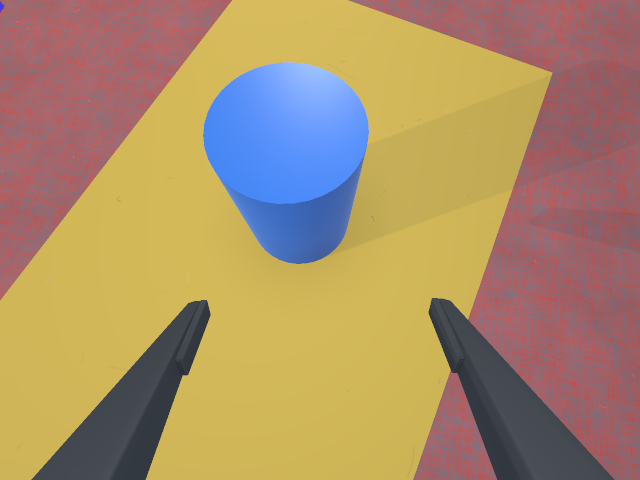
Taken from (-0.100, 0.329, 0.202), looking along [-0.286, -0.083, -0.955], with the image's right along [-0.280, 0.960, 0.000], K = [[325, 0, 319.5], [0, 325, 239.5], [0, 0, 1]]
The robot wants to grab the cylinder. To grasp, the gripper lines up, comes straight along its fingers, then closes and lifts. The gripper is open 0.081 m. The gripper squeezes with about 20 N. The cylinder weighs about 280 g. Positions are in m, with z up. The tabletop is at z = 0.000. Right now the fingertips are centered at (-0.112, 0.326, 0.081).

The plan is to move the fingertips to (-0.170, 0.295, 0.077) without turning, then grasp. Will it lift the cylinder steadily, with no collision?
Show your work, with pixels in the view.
Open fingertips: (196, 159) and (380, 158)
Their height above the table: 0.077 m
Way in: clear.
The fingers overlap it by 0.032 m from their tips.
Width at the pads: 0.063 m
Once gripped, the pads press on it head-on.
Weight: about 280 g
Center of mass: (295, 184)
The pads can hold that.
Answer: Yes.
